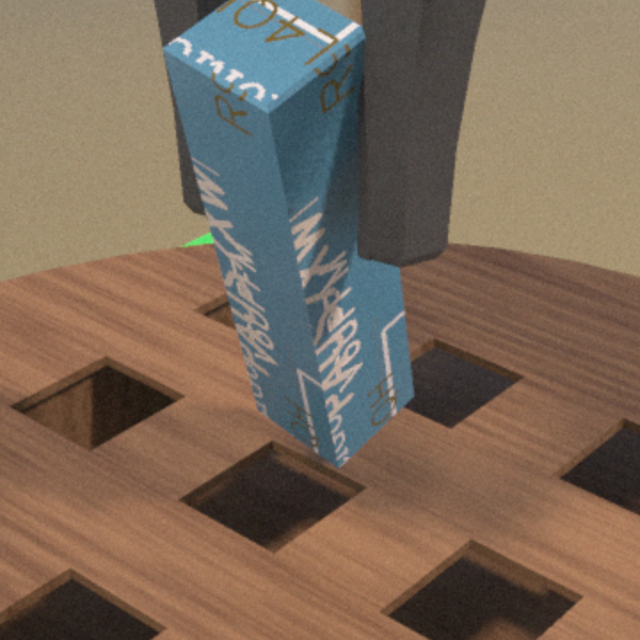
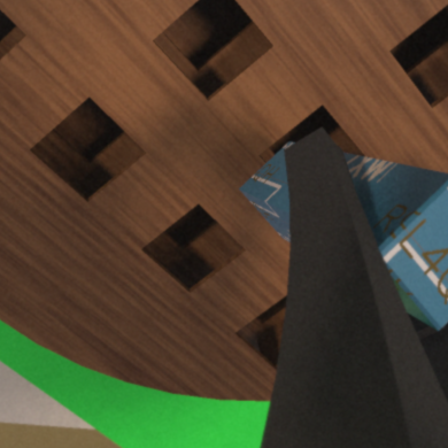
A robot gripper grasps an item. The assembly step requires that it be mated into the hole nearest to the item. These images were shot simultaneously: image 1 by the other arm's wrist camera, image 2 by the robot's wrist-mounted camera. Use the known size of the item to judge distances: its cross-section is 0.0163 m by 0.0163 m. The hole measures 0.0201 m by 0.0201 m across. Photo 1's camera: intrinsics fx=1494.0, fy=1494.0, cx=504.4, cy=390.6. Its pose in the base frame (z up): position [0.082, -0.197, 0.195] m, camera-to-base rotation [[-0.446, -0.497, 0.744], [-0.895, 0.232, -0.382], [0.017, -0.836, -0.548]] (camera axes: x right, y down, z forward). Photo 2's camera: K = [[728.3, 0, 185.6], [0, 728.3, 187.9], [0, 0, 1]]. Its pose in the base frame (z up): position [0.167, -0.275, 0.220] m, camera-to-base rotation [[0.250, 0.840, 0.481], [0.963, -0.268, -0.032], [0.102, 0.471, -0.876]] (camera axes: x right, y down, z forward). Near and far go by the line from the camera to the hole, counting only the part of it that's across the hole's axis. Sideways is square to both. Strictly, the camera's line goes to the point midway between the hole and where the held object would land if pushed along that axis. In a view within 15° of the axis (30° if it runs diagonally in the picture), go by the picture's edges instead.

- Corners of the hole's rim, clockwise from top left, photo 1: (177, 500), (272, 439), (367, 487), (273, 553)
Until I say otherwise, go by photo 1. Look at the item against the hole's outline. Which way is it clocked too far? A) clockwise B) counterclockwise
A
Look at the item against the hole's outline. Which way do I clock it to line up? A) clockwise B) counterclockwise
B
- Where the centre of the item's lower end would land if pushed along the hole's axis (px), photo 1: (340, 479)
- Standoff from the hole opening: 13.7 mm
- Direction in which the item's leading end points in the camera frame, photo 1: [0.02, 0.58, 0.81]
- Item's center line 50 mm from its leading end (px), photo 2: (382, 228)
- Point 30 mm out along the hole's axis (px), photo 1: (258, 322)
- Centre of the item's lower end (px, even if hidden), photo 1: (336, 405)
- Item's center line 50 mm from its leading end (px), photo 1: (291, 167)
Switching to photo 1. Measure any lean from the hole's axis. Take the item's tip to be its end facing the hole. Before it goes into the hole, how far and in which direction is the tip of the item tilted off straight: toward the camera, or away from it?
21° away from the camera
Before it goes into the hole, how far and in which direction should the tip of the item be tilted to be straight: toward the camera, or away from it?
21° toward the camera
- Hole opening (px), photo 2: (313, 156)
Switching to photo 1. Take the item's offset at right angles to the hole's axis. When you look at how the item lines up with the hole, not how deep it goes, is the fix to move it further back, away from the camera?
No
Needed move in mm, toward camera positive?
2.2 mm
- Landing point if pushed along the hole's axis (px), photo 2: (273, 164)
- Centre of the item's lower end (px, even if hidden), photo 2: (285, 189)
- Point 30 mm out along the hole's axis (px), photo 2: (348, 216)
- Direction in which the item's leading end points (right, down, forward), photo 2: [-0.20, -0.13, 0.97]
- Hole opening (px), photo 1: (273, 493)
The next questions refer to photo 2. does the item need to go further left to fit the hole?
no
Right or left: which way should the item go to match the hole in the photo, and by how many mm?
Right, 9.9 mm
